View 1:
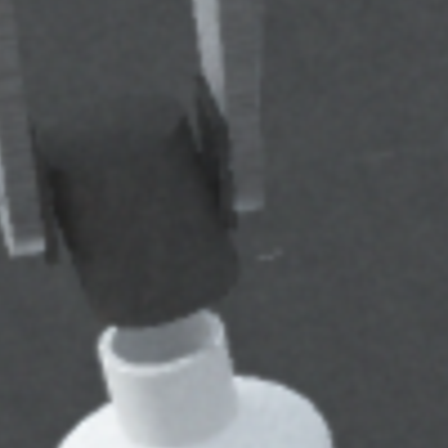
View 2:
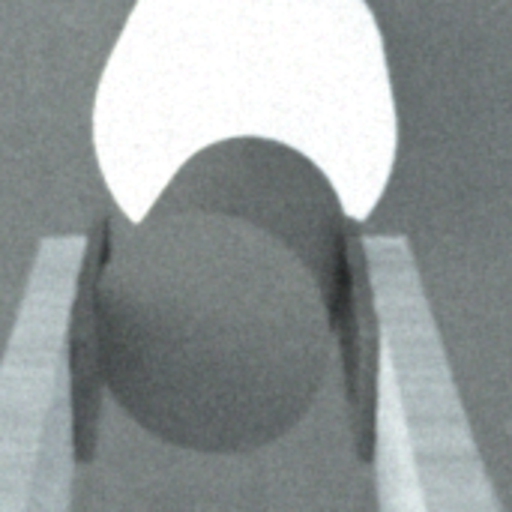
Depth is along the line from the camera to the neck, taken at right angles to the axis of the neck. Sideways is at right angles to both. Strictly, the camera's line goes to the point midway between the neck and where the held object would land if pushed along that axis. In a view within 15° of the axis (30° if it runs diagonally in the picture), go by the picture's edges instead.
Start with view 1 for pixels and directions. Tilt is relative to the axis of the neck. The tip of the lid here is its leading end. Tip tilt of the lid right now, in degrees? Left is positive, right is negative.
-6.5°
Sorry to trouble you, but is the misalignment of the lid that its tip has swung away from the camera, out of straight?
No
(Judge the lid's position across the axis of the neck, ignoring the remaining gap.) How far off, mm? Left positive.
-2.3 mm
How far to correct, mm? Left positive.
2.3 mm
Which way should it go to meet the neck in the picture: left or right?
Left
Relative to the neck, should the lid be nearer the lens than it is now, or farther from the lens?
Nearer
